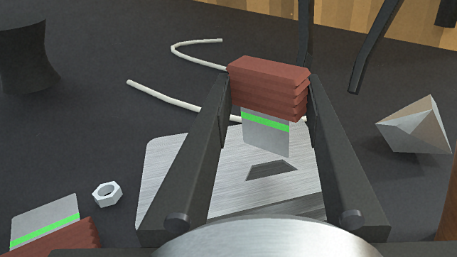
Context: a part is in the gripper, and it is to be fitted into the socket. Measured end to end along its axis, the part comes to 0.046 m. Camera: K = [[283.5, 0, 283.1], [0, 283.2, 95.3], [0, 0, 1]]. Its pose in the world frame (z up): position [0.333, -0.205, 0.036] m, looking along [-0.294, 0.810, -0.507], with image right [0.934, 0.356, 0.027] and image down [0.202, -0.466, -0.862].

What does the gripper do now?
Twist the part 45° counterclockwise, as seen from its back end. Then slide it straight in.
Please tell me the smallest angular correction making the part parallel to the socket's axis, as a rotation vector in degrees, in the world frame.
[1, 2, 0]
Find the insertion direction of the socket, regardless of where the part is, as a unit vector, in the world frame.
[0.00, 0.00, -1.00]
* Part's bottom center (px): (269, 145)
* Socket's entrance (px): (269, 168)
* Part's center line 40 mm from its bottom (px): (267, 78)
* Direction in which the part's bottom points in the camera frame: [0.00, 0.87, 0.49]
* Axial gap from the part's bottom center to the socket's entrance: 16.6 mm
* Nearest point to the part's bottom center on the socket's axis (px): (269, 145)
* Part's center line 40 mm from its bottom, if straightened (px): (269, 79)
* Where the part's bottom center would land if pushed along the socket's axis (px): (269, 168)
